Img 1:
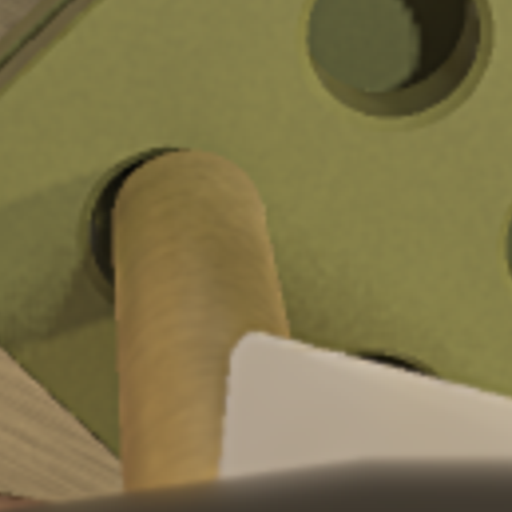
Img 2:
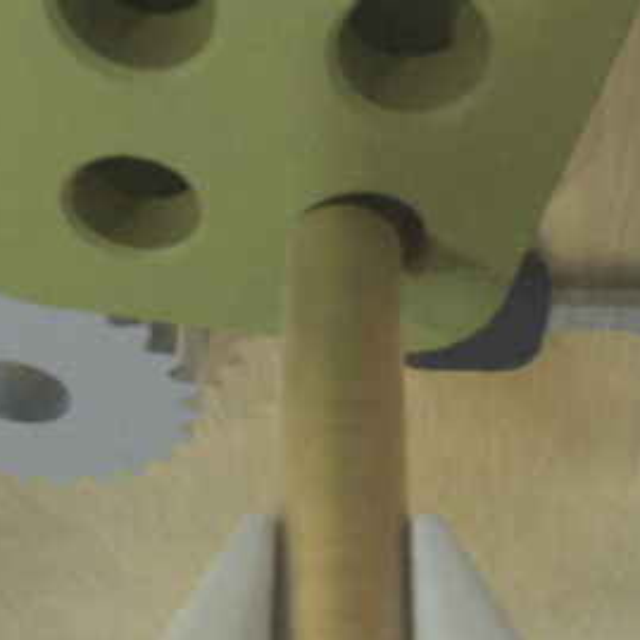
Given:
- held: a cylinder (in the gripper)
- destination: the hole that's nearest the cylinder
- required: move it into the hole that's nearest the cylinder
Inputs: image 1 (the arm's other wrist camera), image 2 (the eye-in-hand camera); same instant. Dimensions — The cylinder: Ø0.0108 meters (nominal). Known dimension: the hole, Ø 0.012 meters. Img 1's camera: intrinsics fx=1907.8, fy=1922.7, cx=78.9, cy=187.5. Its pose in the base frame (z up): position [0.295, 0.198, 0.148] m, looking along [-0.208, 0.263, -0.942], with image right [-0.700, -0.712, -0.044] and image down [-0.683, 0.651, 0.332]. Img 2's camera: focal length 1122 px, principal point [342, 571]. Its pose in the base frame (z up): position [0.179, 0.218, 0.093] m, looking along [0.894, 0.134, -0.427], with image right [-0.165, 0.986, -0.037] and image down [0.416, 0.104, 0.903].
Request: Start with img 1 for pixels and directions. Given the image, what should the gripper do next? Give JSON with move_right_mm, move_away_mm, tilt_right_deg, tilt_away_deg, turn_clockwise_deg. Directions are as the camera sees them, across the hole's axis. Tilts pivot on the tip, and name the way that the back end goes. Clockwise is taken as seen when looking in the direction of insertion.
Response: {"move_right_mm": -1.2, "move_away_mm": 1.5, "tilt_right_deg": -2, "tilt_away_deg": -5, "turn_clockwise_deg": 0}
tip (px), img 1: [188, 220]
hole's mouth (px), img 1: [171, 237]
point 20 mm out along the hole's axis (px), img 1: [172, 353]
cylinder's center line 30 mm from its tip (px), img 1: [215, 443]
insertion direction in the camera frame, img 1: [0.04, -0.33, 0.94]
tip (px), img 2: [342, 249]
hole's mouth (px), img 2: [363, 244]
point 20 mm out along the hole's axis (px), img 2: [356, 425]
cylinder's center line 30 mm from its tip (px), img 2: [342, 519]
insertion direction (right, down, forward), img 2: [0.04, -0.90, 0.43]
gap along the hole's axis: 0.6 mm
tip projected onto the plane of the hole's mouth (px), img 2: [342, 244]
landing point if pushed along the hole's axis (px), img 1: [188, 217]
